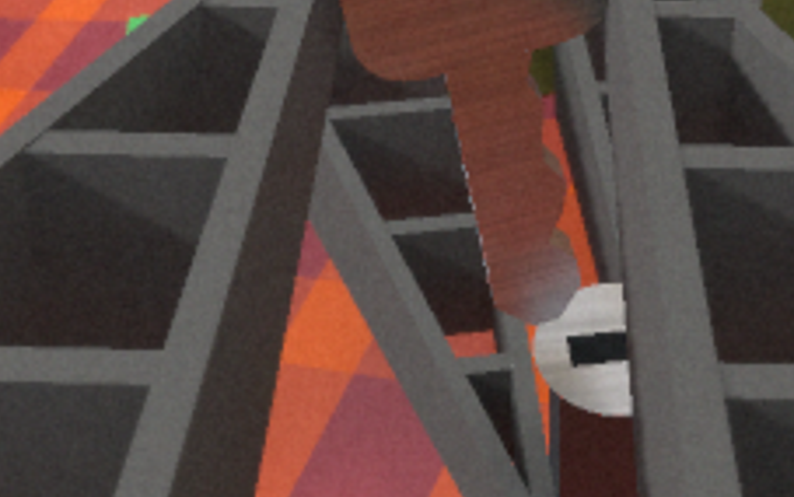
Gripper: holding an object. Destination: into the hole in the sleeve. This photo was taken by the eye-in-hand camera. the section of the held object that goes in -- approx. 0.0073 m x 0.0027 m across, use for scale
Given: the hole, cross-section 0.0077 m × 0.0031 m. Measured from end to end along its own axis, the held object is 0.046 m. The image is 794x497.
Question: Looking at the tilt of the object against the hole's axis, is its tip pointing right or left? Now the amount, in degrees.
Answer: right, 8 deg

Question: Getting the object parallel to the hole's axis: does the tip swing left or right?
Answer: left

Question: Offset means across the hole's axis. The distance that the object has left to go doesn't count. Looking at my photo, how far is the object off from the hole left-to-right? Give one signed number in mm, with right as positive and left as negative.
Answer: -6 mm

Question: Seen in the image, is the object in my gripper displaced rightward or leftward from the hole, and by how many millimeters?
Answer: Leftward, 6 mm

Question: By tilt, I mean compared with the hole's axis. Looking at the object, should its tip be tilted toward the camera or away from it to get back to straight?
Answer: toward

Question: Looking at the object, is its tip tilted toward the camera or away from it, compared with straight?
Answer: away

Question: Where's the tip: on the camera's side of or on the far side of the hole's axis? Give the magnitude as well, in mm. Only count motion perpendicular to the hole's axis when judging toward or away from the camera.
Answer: 0 mm

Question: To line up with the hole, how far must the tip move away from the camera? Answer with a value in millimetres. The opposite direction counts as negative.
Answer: 0
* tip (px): [542, 309]
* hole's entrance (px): [616, 346]
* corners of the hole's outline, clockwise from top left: [565, 337], [659, 326], [667, 356], [572, 367]
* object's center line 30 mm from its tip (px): [482, 9]
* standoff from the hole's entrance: 3 mm
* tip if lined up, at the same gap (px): [616, 314]
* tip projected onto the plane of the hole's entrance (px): [542, 341]
